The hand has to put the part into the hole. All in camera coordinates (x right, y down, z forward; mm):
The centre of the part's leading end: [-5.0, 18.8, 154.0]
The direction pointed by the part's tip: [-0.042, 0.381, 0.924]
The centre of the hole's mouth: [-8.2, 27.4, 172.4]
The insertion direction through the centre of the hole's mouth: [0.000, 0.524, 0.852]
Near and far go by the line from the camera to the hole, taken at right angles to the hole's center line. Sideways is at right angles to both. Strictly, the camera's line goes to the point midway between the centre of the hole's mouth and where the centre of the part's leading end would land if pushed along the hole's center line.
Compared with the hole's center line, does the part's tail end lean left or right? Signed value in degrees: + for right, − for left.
1.5
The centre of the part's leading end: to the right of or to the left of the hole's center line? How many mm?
right, 3.0 mm
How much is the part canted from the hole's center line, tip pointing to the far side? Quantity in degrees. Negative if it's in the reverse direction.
9.4
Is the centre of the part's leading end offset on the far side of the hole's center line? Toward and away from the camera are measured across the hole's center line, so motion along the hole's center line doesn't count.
no
